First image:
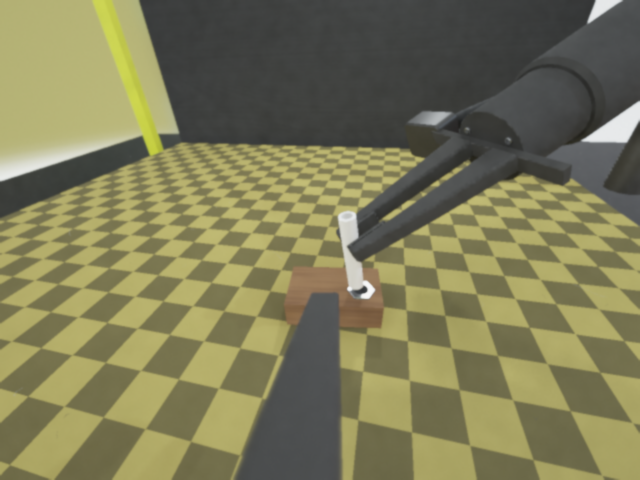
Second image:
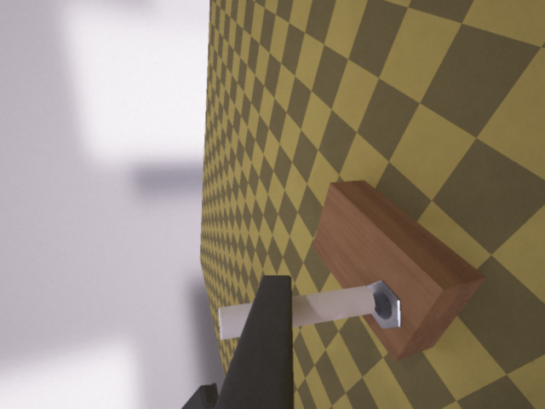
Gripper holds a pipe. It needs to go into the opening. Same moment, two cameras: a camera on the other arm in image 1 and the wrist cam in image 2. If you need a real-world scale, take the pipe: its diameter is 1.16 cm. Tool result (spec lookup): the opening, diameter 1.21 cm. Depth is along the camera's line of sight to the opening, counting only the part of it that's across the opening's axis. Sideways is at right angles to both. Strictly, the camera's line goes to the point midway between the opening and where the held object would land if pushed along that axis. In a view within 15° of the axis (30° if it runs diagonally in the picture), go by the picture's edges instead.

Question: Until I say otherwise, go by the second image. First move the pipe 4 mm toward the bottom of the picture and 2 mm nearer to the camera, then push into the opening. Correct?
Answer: Not yet. Tilt the pipe's tail end 5° toward the bottom of the picture and 7° nearer to the camera, pivoting on its tip. Then make that move, and guide it straight in.
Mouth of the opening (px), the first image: [361, 289]
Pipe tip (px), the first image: [356, 284]
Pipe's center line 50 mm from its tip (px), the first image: [349, 233]
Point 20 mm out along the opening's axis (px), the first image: [362, 270]
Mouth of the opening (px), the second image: [381, 305]
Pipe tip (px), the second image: [367, 299]
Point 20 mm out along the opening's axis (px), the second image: [343, 315]
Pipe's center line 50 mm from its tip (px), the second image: [255, 317]
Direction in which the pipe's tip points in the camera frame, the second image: [0.97, -0.06, 0.24]
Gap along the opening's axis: 5 mm
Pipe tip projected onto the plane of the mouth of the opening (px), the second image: [376, 297]
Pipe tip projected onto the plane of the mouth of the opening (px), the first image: [355, 288]
